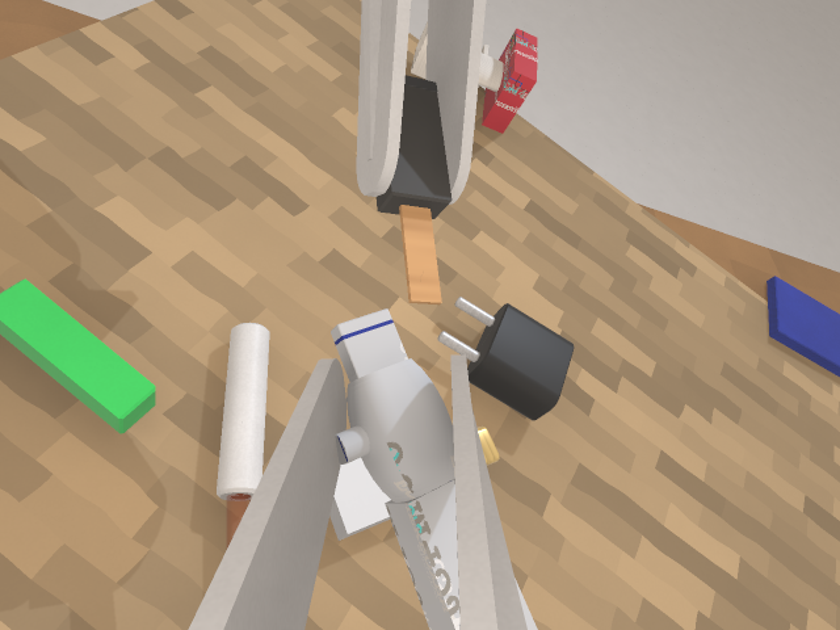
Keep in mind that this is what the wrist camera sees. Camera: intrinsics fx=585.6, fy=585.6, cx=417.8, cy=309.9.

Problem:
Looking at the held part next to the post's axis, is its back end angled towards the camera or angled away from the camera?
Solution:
Away
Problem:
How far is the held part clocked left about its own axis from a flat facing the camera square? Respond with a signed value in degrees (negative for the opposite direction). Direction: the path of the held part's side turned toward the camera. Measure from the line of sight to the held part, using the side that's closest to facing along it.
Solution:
-23
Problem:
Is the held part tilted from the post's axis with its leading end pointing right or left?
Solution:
Left
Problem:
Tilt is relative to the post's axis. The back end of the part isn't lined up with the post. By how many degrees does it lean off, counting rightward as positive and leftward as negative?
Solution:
+17°
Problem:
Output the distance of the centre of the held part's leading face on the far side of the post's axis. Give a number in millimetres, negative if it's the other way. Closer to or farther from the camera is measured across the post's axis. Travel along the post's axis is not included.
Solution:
-9.0
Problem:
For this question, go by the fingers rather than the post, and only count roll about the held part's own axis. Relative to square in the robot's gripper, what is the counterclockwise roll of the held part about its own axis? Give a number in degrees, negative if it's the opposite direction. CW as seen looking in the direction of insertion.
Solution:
-29
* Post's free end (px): (425, 302)
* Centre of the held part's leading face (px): (358, 319)
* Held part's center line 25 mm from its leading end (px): (403, 432)
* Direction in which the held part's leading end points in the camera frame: [-0.38, -0.92, 0.12]
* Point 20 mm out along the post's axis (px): (435, 389)
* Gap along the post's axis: 5.5 mm
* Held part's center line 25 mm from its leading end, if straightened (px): (367, 440)
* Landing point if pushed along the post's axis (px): (357, 294)
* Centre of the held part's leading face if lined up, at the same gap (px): (428, 326)
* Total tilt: 20°
